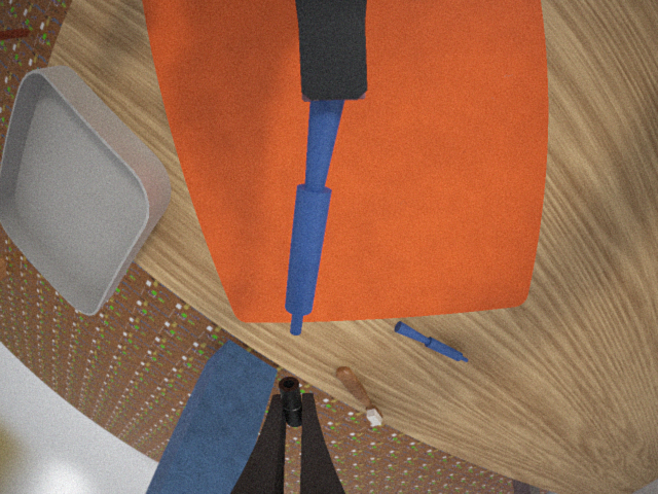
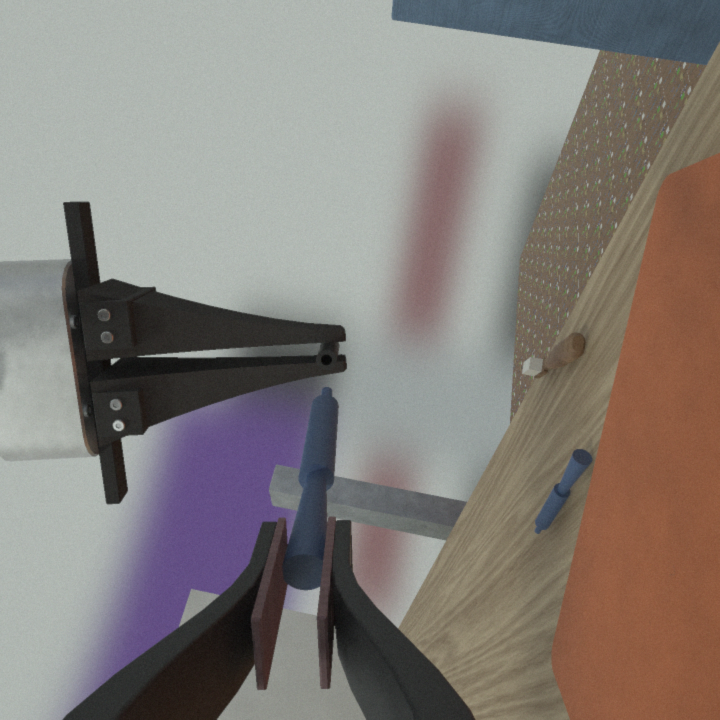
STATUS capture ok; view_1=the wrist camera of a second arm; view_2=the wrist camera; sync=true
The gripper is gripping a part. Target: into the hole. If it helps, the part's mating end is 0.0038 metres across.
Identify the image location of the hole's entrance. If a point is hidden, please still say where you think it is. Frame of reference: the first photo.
(288, 383)
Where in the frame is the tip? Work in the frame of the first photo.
(295, 332)
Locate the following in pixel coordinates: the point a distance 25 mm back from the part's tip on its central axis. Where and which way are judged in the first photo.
(303, 266)
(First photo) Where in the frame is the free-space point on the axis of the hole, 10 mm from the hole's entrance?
(285, 365)
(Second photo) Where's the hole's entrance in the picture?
(326, 359)
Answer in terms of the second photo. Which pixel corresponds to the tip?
(327, 391)
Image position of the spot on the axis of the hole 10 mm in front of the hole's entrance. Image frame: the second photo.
(324, 366)
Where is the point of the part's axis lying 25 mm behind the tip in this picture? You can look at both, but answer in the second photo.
(322, 431)
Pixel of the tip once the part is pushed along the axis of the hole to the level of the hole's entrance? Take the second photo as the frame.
(330, 372)
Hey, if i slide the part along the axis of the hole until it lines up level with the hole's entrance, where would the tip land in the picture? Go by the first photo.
(302, 380)
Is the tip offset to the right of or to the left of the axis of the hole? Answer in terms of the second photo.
Right
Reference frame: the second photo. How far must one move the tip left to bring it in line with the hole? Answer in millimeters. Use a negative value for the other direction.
+3
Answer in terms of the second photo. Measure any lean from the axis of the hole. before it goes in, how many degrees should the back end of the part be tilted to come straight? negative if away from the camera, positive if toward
+11°
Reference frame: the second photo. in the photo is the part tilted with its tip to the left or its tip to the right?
left
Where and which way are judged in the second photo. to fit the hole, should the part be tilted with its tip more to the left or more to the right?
right
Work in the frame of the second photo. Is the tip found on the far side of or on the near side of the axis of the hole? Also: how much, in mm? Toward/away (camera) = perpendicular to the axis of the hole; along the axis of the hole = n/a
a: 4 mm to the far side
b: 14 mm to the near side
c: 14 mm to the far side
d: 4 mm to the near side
a
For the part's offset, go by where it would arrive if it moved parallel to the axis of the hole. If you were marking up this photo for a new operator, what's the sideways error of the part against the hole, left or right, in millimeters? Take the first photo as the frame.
Right, 5 mm
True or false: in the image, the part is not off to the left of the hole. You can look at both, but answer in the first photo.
True
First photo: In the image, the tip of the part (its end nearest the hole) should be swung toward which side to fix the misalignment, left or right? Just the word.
right
